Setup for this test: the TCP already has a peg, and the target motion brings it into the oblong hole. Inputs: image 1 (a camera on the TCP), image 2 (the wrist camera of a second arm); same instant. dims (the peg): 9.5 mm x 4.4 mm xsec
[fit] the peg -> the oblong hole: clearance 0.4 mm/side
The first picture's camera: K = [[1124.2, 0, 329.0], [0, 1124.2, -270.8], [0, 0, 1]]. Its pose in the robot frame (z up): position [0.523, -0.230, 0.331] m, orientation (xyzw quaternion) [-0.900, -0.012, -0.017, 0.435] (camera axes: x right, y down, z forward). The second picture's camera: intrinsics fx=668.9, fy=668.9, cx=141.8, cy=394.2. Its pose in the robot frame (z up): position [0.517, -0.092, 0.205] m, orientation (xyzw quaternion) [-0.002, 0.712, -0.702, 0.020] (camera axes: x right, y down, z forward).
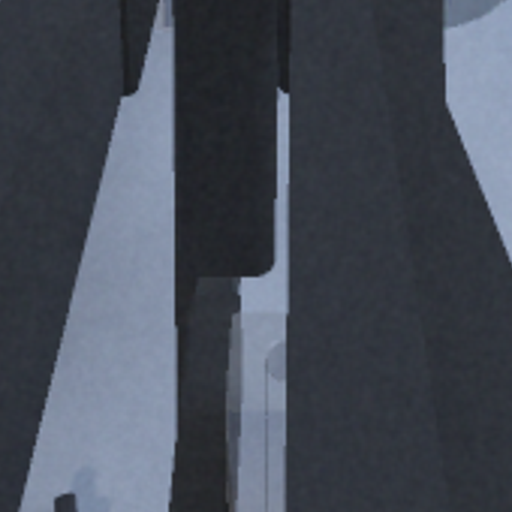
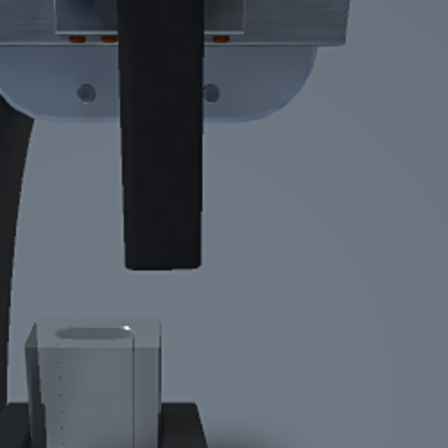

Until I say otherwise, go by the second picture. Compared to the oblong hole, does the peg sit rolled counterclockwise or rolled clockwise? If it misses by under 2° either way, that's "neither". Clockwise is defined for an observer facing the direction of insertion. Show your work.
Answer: Across its leading end, its midline runs from (125, 267) to (200, 266)
Matched to the oblong hole, that would run from (125, 267) to (200, 266)
So it's rolled about 0°
=> neither
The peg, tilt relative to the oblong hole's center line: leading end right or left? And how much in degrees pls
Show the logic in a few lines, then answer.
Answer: Leading end at (163, 267)
20 mm back along its center line: (161, 91)
If it were straight, that would be at (165, 90)
The difference has a component of 3.6 px left
At about 8.85 px/mm, that's 3.6 / 8.85 = 0.4 mm
Its rear end leans asin(0.4 / 20) = 1° that way, so its leading end points right
=> 1° right
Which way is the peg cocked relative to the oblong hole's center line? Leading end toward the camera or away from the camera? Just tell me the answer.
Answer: toward
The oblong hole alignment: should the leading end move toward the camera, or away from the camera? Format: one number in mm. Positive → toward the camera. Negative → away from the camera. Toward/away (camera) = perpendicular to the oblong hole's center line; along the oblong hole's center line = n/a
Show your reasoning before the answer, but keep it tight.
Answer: The second picture: leading end at (163, 267), oblong hole at (95, 332)
The first picture: leading end at (227, 262), oblong hole at (316, 357)
Let g be the gap along the axis, d the offset away from the second picture's camera, and s the offset to the right in the second picture
s ≈ 8.8 mm
In the second picture it looks 7.9 mm out along the axis: 0.95 g + 0.32 d - 0.02 s = 7.9
In the first picture it looks 8.3 mm out along the axis: 0.71 g - 0.7 d - 0.03 s = 8.3
Solving: g = 9.4 mm, d = -2.7 mm
=> -2.7
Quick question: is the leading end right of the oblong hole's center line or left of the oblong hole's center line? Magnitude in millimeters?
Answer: 8.8 mm right
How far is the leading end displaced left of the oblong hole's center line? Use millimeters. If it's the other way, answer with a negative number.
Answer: -8.8
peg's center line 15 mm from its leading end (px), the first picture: (227, 133)
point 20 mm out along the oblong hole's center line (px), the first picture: (317, 184)
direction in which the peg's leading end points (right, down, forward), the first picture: [-0.03, 0.95, 0.30]
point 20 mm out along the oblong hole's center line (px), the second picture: (90, 175)
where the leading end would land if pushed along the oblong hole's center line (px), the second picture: (162, 338)
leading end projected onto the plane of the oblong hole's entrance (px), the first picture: (228, 340)
